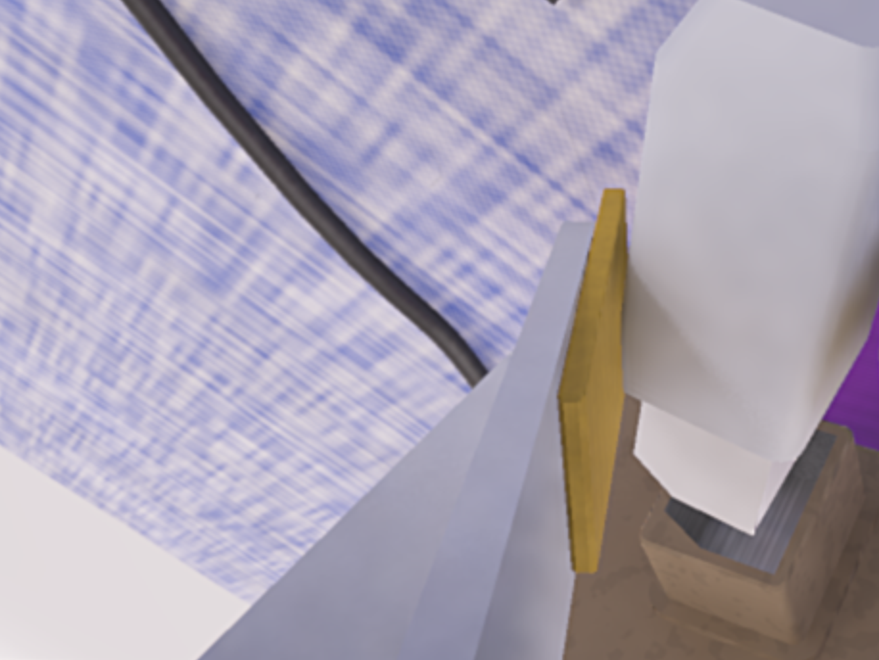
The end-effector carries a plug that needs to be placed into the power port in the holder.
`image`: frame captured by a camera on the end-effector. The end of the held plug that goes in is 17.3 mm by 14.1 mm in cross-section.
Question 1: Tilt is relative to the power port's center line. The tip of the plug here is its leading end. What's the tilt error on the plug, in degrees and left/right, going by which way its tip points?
20° left

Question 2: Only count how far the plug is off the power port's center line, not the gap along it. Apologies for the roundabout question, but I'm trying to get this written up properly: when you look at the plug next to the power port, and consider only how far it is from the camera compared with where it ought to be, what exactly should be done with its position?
Move it farther from the camera

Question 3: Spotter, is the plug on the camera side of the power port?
Yes

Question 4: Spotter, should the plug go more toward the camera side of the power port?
No

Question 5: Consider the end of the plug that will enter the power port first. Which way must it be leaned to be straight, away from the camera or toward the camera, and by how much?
Away from the camera, 3°
